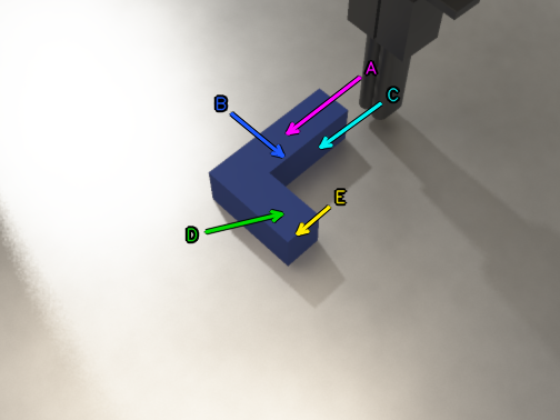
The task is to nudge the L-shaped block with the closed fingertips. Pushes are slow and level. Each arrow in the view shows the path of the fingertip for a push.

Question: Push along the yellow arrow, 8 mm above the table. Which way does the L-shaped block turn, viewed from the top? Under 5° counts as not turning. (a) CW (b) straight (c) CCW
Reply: a
